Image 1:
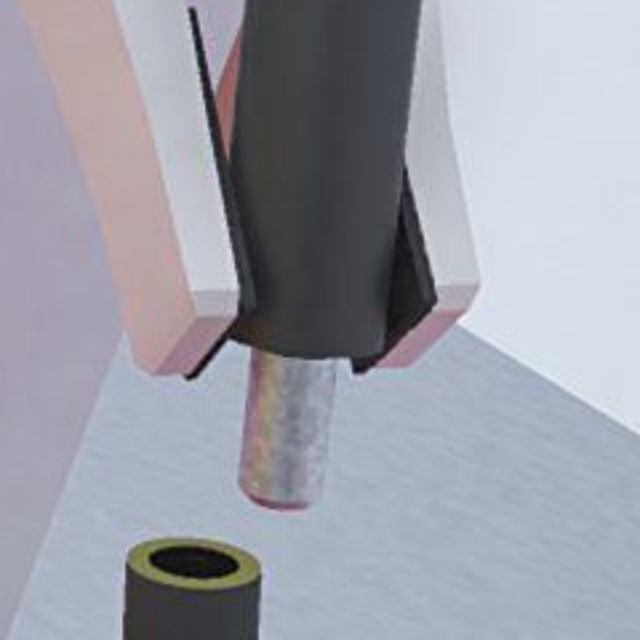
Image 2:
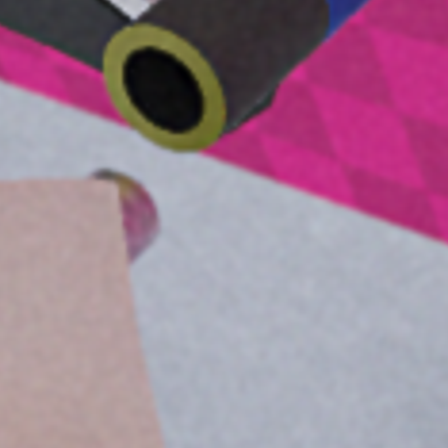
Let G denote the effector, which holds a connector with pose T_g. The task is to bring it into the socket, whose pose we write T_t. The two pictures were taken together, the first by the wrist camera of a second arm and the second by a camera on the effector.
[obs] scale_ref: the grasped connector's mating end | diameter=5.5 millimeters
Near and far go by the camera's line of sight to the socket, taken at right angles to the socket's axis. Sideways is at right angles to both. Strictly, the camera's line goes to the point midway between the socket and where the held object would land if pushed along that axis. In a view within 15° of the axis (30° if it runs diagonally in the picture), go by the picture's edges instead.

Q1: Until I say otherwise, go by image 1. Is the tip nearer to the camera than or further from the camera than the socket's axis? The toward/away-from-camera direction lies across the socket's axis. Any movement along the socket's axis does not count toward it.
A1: Further

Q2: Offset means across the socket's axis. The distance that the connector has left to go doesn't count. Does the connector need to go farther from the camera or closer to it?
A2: Closer to the camera, by 2.6 mm.

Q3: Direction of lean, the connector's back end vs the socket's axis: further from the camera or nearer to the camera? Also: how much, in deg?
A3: Further, 1°

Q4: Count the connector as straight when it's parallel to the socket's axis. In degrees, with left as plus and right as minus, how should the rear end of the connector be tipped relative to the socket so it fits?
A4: +3°

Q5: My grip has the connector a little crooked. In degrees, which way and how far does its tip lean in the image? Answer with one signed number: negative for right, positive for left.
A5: 3°
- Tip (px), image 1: (278, 500)
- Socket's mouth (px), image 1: (193, 562)
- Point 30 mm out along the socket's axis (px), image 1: (217, 100)
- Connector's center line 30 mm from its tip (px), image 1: (328, 42)
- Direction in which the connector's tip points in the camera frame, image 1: [-0.08, 0.99, 0.12]
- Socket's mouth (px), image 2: (163, 90)
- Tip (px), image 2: (129, 200)
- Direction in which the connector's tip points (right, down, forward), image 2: [0.61, -0.49, 0.63]
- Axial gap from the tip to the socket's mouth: 3.7 mm
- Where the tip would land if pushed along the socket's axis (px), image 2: (164, 168)
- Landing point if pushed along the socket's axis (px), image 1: (275, 555)

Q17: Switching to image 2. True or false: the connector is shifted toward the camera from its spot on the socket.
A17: False

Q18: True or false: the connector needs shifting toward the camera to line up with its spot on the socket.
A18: True
